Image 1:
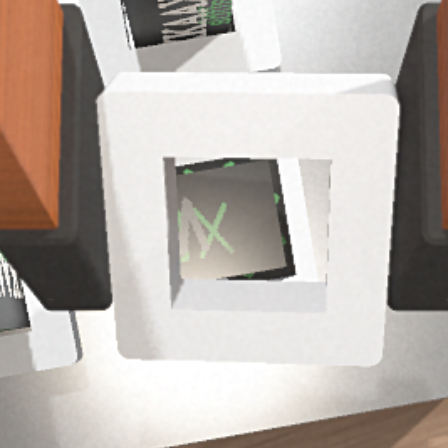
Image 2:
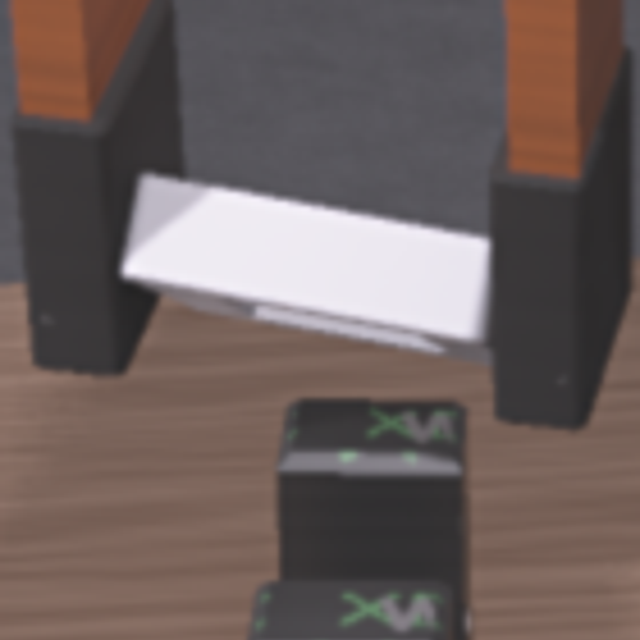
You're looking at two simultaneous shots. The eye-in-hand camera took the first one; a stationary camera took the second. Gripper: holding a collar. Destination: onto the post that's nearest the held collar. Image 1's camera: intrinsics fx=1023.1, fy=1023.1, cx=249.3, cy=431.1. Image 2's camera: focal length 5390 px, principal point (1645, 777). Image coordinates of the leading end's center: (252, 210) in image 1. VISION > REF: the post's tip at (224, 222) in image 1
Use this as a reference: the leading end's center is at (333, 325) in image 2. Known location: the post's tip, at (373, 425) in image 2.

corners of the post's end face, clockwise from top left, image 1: (162, 177), (268, 159), (286, 266), (181, 285)
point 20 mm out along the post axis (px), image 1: (228, 208)
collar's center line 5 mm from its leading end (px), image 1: (250, 224)
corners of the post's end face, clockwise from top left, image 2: (299, 398), (453, 399), (448, 454), (290, 453)
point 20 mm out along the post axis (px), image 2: (367, 230)
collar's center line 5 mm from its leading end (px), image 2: (343, 274)
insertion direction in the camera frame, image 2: [-0.07, 0.91, 0.41]
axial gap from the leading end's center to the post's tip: 10.3 mm
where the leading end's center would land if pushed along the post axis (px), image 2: (337, 426)
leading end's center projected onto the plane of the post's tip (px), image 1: (249, 217)
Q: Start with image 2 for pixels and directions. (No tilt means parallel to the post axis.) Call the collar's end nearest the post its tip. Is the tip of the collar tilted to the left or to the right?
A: The tip is tilted to the left.
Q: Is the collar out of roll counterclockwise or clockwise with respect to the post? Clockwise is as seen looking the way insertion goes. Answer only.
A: clockwise
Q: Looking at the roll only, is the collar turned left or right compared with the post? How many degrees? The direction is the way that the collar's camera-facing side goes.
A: left, 10°
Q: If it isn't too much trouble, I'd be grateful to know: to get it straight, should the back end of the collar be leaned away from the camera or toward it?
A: Toward
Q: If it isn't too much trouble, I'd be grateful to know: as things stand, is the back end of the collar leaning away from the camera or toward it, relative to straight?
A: Away
